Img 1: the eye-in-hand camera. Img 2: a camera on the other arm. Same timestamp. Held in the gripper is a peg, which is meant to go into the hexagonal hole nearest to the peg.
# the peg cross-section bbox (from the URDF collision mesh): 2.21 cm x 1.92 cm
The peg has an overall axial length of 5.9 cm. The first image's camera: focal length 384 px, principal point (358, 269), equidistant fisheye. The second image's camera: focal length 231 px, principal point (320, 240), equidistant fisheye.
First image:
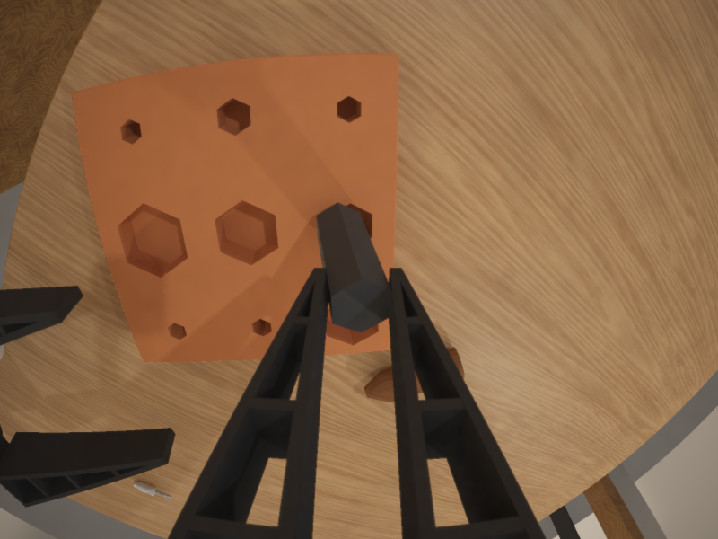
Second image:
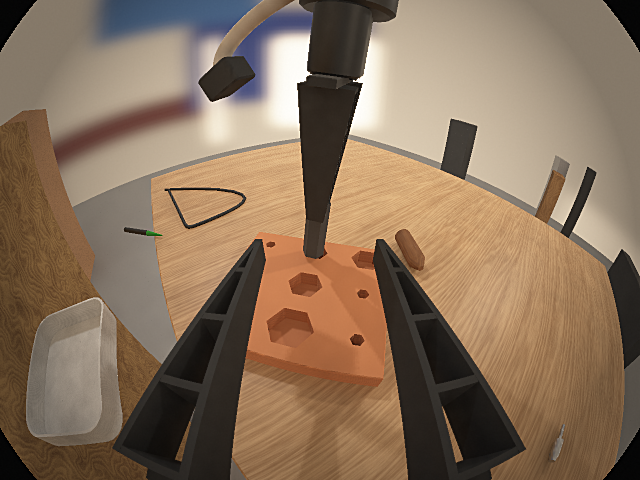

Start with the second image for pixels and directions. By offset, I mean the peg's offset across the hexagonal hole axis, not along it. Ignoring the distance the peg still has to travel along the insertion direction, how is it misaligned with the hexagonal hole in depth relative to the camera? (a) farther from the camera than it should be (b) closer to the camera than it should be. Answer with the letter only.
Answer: b
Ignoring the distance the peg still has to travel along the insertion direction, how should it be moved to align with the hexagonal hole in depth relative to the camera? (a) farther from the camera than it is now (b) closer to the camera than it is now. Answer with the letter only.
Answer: a
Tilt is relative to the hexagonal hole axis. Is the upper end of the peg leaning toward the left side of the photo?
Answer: No
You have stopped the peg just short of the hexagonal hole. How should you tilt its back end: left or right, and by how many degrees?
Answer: Left, 4.9°
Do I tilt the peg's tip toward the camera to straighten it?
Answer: No.
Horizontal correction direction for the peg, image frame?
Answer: right
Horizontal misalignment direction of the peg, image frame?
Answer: left
